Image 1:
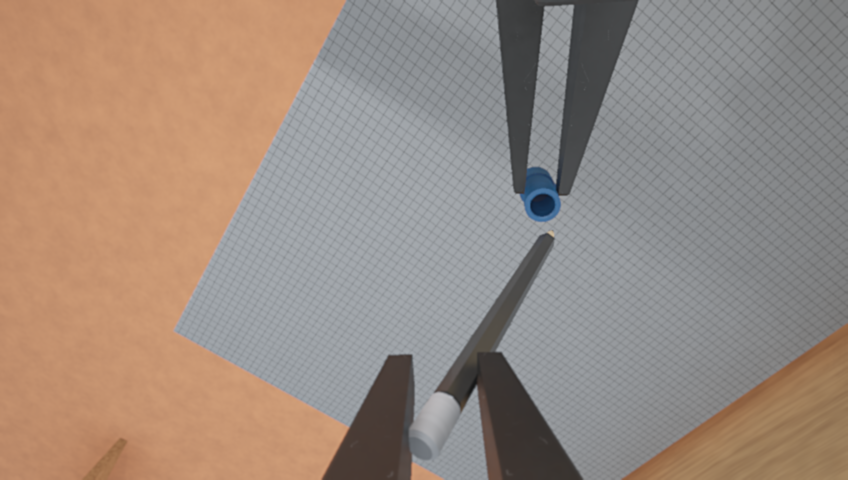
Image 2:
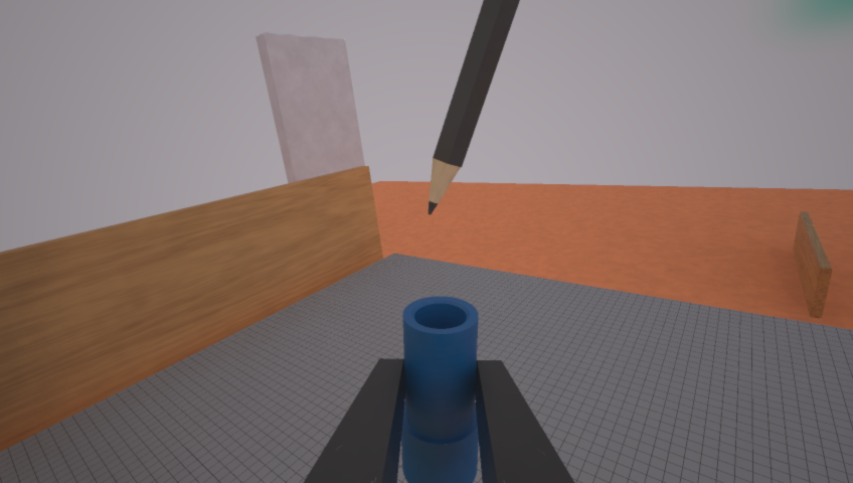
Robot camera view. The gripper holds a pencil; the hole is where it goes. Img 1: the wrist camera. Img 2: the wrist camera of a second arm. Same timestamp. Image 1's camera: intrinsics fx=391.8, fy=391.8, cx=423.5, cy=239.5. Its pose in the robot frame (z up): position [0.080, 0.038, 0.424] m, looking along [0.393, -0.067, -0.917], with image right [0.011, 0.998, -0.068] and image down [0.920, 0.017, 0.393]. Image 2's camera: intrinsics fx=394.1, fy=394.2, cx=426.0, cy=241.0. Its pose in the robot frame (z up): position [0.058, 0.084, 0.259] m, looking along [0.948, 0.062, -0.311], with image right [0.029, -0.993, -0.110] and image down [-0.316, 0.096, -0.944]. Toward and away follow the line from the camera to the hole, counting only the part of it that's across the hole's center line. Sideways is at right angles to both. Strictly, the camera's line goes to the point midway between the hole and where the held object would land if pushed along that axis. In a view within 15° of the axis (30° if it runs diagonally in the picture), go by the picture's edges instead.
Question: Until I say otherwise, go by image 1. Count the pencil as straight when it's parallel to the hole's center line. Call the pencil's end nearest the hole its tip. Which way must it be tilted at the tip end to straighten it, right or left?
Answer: left
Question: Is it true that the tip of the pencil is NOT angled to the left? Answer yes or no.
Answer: yes
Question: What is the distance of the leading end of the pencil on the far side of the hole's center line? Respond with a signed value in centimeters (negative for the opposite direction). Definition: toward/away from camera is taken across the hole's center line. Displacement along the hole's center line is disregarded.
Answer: +0.59
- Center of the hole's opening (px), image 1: (542, 205)
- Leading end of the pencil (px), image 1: (552, 230)
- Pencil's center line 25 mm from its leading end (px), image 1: (541, 249)
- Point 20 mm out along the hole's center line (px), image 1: (546, 217)
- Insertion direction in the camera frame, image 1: [0.17, -0.38, 0.91]
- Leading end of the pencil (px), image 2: (429, 214)
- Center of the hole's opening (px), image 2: (440, 313)
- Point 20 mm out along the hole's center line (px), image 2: (440, 241)
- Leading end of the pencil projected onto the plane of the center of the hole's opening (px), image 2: (429, 303)
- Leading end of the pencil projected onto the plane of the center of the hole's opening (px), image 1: (546, 214)
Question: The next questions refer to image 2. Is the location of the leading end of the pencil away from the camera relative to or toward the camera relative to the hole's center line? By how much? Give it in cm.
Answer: Away, 0.52 cm
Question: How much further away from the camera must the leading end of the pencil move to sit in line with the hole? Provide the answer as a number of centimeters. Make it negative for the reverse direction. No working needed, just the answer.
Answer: -0.52
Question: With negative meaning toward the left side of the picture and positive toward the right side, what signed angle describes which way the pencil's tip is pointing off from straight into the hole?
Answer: -18°
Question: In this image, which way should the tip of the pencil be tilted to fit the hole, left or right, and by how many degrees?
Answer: Right, 18 degrees
